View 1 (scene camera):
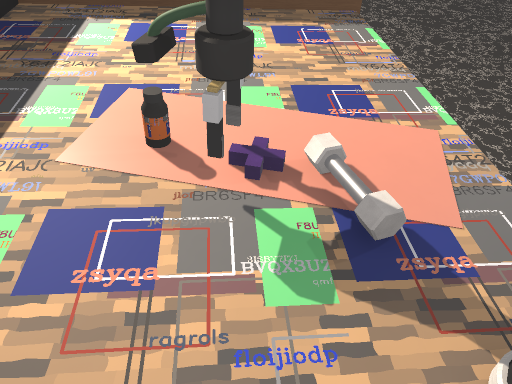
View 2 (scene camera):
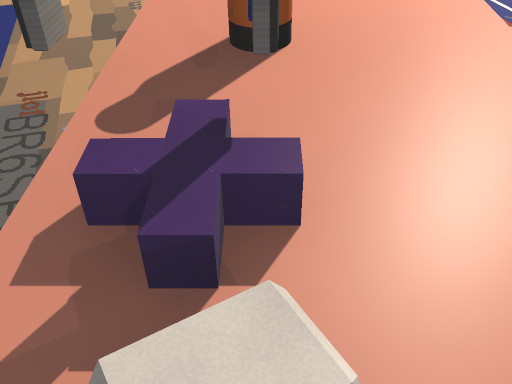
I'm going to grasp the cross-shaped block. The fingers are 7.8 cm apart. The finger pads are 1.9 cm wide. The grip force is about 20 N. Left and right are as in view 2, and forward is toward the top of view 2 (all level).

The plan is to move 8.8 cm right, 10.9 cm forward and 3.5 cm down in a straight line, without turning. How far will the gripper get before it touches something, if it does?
About 11.6 cm
